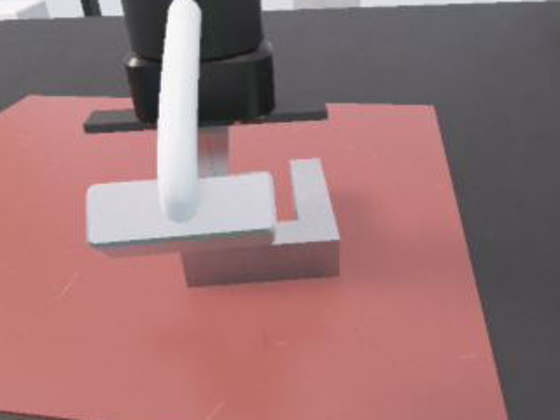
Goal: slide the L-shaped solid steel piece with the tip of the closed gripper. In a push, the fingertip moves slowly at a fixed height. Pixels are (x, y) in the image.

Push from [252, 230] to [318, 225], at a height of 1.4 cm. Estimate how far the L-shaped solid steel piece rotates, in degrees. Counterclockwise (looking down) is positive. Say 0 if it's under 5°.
0
